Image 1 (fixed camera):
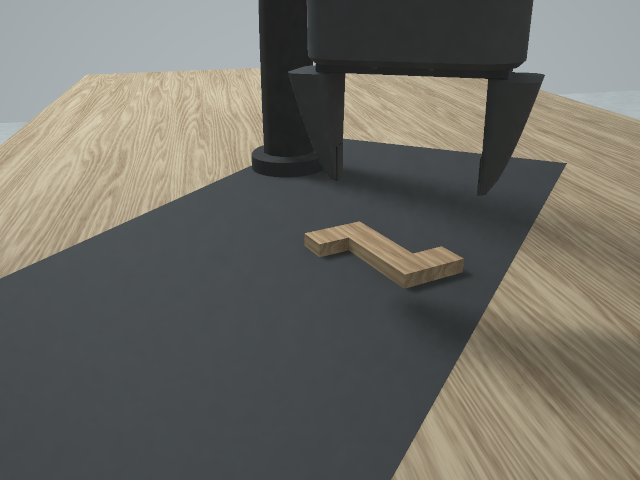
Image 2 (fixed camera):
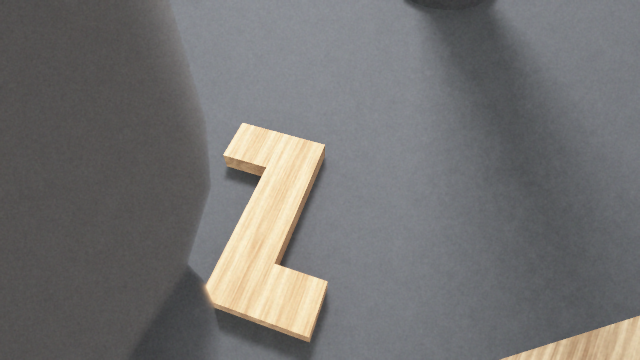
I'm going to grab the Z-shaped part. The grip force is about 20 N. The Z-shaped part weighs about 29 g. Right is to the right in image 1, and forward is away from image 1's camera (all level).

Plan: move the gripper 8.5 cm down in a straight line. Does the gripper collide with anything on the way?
Yes.
